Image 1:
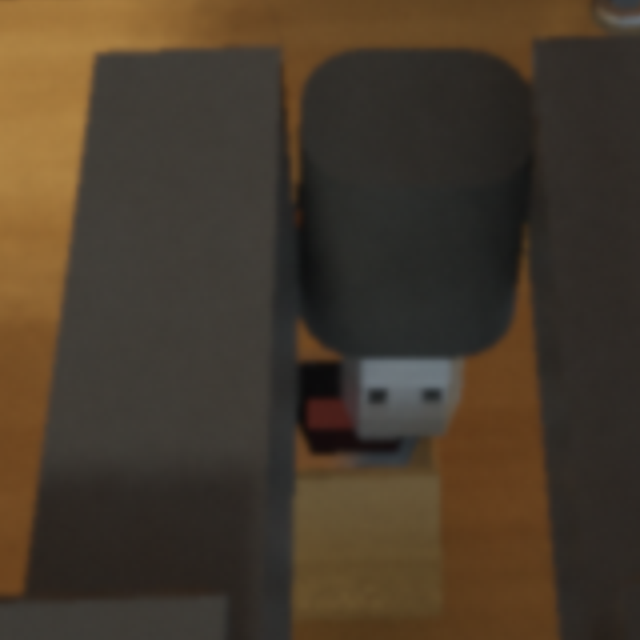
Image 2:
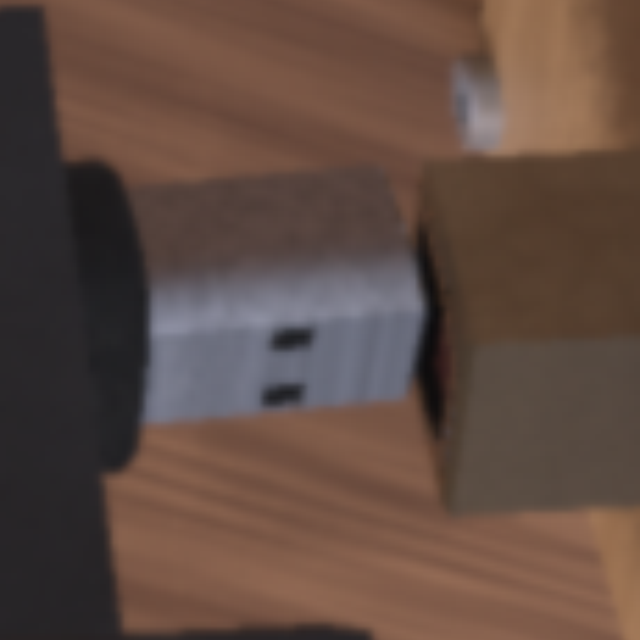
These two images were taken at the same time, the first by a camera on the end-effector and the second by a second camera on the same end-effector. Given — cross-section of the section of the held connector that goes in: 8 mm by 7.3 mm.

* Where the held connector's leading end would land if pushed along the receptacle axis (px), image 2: (436, 287)
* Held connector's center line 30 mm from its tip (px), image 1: (417, 125)
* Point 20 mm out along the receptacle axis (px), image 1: (342, 215)
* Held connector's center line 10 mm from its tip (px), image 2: (167, 311)
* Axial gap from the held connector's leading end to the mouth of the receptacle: 2 mm
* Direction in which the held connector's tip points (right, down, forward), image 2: [0.99, -0.08, 0.10]
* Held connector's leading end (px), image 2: (395, 289)
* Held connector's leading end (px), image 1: (400, 388)

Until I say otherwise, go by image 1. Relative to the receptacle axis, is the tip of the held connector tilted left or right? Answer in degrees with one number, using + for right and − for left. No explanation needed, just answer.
-3

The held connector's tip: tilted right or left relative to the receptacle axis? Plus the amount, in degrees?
Left, 3°
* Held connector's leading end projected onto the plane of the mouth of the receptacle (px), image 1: (401, 404)

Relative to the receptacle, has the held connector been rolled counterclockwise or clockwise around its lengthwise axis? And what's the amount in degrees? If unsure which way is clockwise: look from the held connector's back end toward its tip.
0°
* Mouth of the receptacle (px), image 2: (430, 337)

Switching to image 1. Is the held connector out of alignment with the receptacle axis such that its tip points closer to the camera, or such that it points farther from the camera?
Farther

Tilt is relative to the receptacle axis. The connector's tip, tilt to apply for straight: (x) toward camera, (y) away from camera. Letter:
x
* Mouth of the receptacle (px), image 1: (354, 406)

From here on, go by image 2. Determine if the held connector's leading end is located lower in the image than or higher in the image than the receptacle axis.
Higher

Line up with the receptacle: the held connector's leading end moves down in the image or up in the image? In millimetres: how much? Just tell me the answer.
Down, 2 mm
